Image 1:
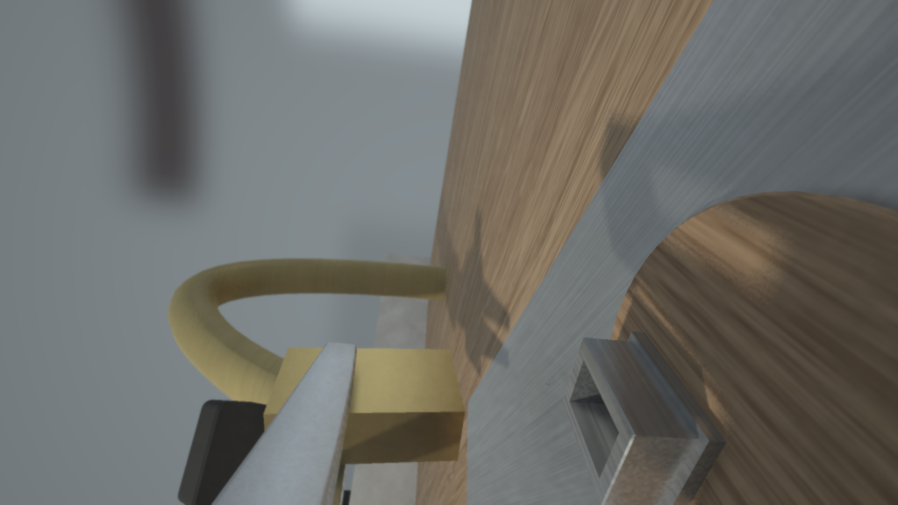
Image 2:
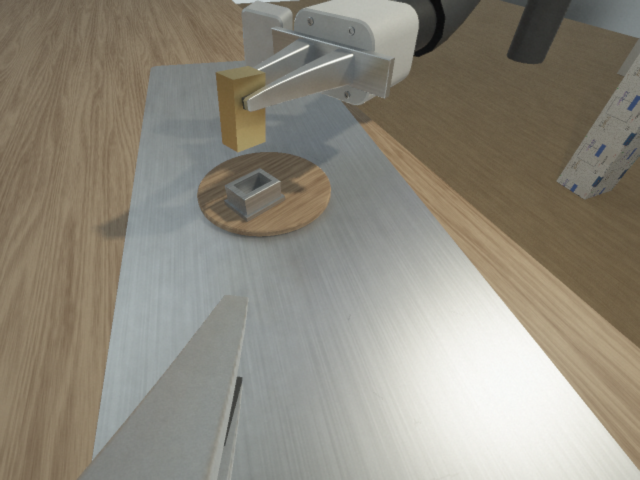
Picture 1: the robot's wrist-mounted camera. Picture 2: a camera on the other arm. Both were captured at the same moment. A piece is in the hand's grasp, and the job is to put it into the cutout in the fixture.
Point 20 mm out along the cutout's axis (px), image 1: (510,409)
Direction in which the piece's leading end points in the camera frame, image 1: [0.98, 0.05, 0.17]
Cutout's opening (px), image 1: (590,415)
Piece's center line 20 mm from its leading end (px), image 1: (371,401)
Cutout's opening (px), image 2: (252,182)
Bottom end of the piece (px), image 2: (244,142)
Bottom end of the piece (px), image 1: (453,400)

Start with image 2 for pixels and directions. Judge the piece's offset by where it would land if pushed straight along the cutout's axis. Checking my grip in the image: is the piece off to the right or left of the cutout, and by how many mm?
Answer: Left, 1.8 mm

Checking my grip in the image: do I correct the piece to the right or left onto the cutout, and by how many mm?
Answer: Right, 1.8 mm

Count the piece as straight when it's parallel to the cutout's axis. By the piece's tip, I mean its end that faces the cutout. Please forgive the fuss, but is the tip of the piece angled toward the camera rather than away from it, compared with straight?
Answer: Yes
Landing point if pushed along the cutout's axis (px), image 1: (583,410)

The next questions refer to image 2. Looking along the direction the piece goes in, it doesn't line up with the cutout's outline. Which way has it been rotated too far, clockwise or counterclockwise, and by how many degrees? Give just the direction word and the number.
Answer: counterclockwise 4

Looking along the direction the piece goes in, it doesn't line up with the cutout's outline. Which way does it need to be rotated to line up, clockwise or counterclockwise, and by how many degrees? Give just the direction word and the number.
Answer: clockwise 4
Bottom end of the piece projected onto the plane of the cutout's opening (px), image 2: (250,186)

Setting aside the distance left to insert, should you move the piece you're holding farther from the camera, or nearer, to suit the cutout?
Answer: Farther

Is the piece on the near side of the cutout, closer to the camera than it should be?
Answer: Yes
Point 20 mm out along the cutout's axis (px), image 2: (249,157)
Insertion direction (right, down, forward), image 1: [0.99, 0.10, 0.09]
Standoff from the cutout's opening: 33.3 mm
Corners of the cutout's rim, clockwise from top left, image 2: (233,185), (259,172), (272,180), (245,194)
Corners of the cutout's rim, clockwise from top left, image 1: (583,360), (619,432), (599,478), (569,401)
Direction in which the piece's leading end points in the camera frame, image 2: [-0.11, 0.74, 0.67]
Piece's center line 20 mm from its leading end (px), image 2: (242,110)
